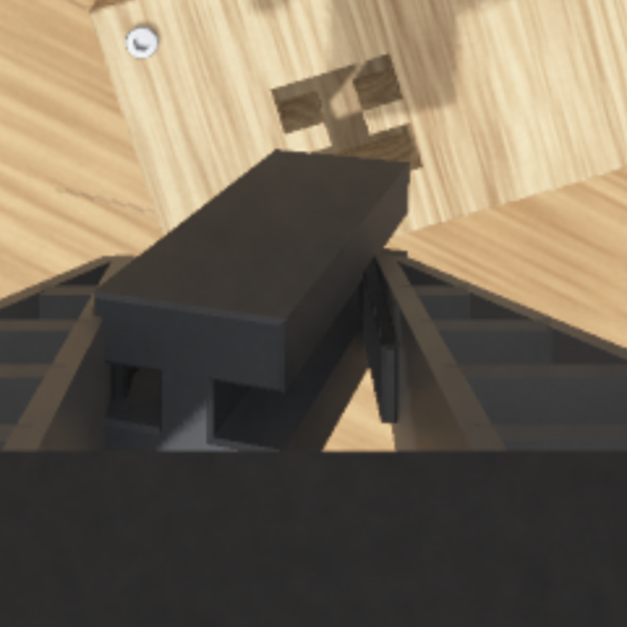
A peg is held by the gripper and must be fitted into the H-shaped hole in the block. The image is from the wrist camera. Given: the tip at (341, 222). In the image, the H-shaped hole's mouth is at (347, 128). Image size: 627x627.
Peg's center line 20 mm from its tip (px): (286, 286)
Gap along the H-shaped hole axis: 24.6 mm
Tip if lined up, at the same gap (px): (368, 199)
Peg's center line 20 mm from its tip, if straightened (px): (360, 307)
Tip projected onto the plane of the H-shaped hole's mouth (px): (324, 148)
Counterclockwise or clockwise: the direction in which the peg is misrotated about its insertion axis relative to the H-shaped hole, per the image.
clockwise
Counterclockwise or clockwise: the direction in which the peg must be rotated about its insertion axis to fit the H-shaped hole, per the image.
counterclockwise
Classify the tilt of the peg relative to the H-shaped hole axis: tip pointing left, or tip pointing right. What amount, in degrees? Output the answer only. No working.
Right, 18.0°
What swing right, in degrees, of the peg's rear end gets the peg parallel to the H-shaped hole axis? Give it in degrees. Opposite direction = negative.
18.0
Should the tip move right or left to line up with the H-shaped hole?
Right
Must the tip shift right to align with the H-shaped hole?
Yes
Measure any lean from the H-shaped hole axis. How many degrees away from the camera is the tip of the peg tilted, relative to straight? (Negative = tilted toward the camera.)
9.6°
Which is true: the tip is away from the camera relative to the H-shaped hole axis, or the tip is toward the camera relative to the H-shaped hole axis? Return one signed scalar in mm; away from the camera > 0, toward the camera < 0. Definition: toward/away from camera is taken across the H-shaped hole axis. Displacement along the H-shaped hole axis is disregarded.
1.8
